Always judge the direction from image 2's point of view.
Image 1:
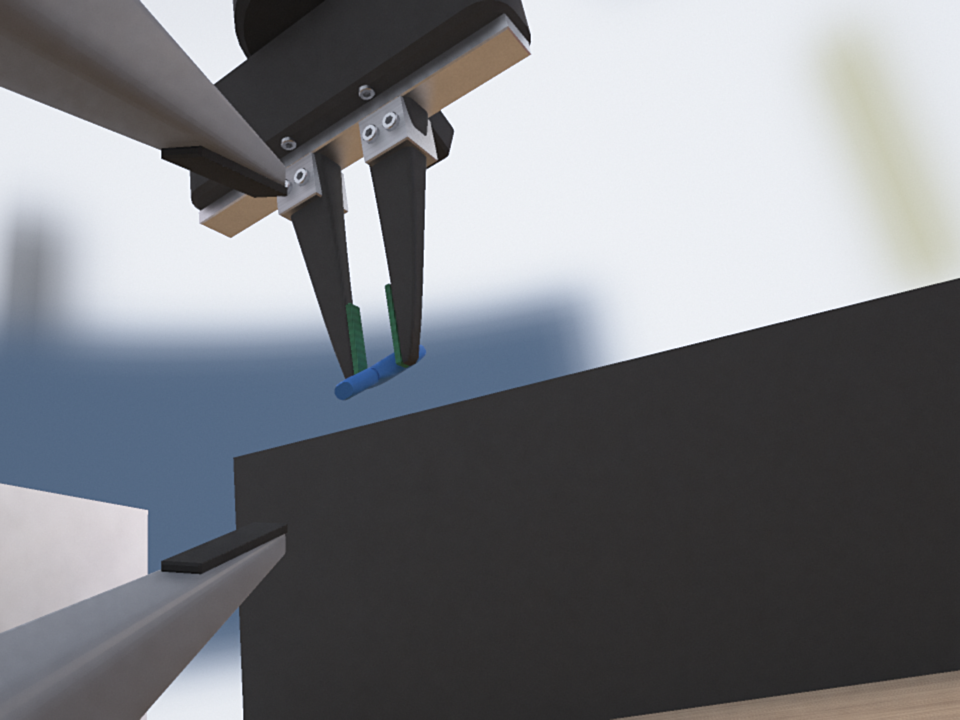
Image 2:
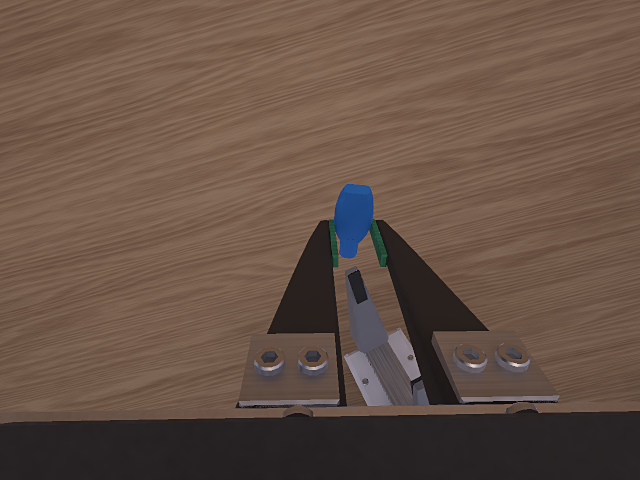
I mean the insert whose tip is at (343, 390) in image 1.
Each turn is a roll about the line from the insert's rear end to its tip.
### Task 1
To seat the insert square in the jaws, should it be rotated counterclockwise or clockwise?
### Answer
Counterclockwise
